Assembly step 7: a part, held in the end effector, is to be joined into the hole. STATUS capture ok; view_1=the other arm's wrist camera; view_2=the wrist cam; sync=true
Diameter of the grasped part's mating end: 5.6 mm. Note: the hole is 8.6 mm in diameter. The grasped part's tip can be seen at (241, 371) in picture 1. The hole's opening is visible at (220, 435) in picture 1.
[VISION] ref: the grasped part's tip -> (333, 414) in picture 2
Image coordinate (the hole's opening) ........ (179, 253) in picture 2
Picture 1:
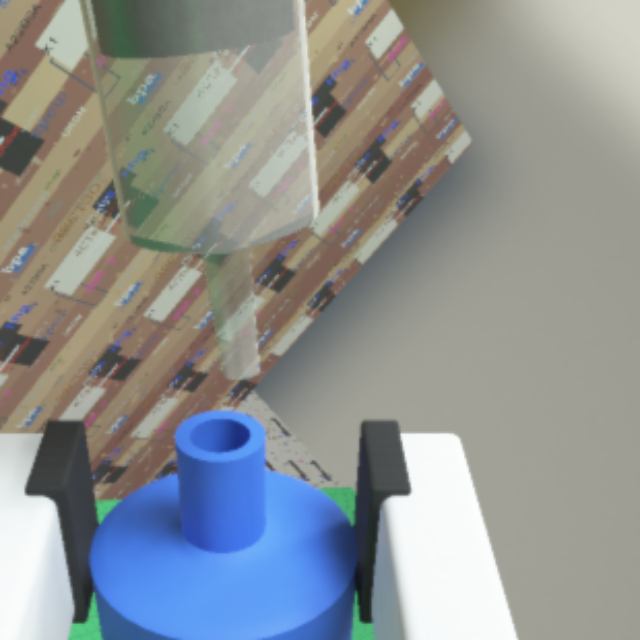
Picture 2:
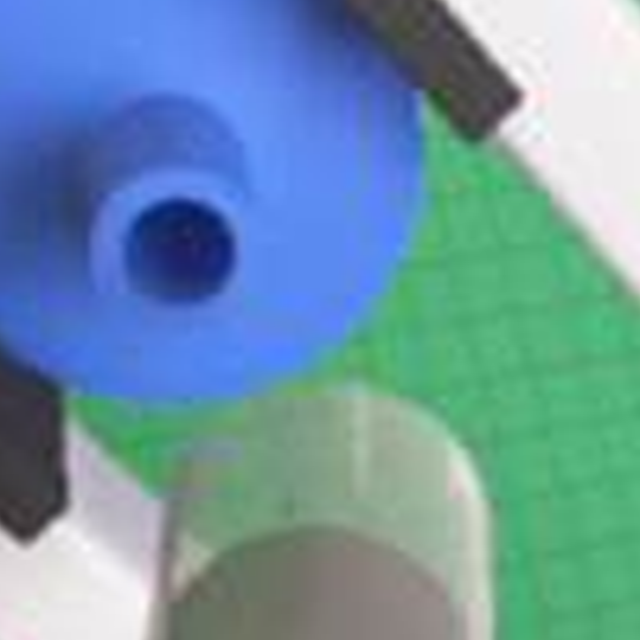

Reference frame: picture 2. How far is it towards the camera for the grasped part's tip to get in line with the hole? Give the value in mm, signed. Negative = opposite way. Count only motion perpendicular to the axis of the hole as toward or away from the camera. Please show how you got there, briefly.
Picture 2: leading end at (333, 414), hole at (179, 253)
Picture 1: leading end at (241, 371), hole at (220, 435)
Let g be the gap along the axis, d the offset away from picture 2's camera, and s the offset to the right in picture 2
s ≈ 8.7 mm
In picture 2 it looks 12.4 mm out along the axis: 0.36 g + 0.93 d - 0.05 s = 12.4
In picture 1 it looks 7.6 mm out along the axis: 0.83 g - 0.46 d - 0.32 s = 7.6
Solving: g = 16.6 mm, d = 7.4 mm
Final answer: 7.4
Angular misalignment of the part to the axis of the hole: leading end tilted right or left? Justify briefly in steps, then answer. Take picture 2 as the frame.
Leading end at (333, 414)
30 mm back along its center line: (320, 618)
If it were straight, that would be at (382, 613)
The difference has a component of 61.8 px left
At about 15.85 px/mm, that's 61.8 / 15.85 = 3.9 mm
Its rear end leans asin(3.9 / 30) = 7° that way, so its leading end points right
Final answer: right
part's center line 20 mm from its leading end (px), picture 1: (219, 206)
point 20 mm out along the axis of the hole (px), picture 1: (215, 305)
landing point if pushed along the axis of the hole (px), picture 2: (311, 322)
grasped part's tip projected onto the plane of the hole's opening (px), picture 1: (243, 480)
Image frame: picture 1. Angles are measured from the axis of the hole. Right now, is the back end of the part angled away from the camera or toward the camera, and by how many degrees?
Away from the camera, 5 degrees
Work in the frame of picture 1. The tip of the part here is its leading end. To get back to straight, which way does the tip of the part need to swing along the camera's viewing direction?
Away from the camera
